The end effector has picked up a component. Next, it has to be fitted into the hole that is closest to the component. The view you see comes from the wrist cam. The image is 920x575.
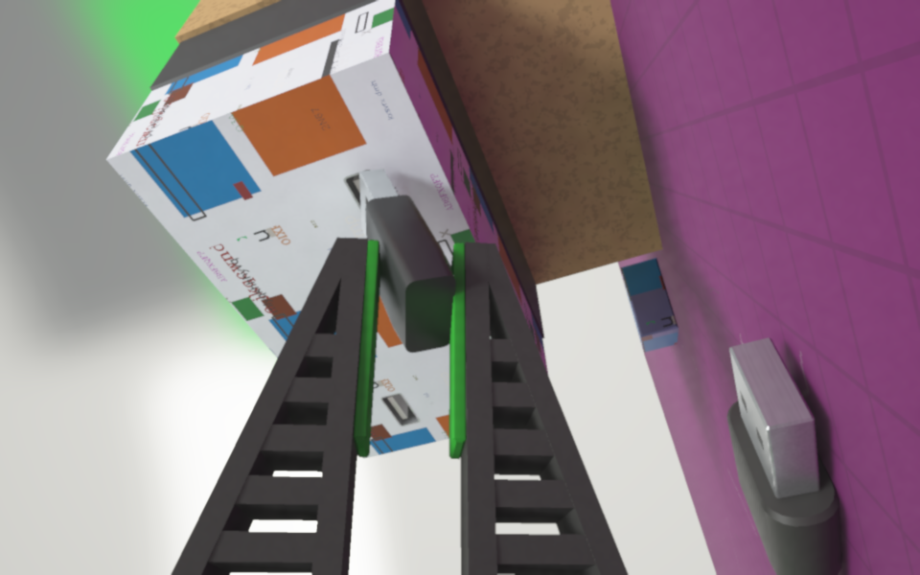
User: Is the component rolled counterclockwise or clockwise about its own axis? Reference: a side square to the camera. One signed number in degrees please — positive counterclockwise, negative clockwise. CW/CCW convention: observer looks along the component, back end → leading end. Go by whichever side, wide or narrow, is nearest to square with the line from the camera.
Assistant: -22
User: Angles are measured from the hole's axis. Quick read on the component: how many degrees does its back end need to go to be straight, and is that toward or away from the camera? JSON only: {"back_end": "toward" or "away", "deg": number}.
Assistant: {"back_end": "away", "deg": 9}
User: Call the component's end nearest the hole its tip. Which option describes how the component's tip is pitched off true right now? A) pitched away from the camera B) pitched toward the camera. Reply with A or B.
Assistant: A
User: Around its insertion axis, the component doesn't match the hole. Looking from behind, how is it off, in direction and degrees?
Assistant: Clockwise by 24°
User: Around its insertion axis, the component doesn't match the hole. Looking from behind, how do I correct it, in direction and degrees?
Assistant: Counter-clockwise by 24°
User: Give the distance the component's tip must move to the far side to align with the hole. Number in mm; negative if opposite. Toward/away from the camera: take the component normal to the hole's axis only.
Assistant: 2.1
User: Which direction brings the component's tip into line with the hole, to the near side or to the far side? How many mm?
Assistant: 2.1 mm to the far side
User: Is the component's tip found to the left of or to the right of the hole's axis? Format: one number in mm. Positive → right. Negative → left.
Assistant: 0.1
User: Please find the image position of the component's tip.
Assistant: [372, 199]
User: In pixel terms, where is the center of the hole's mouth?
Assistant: [371, 201]
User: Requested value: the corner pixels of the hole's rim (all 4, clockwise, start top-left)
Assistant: [344, 179], [369, 170], [397, 221], [374, 229]
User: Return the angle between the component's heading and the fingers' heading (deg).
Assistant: 30
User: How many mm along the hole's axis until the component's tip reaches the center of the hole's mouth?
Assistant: 2.3 mm
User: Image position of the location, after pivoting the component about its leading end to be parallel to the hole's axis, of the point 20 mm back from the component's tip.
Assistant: [363, 272]
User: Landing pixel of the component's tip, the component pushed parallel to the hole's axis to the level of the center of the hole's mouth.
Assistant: [373, 192]
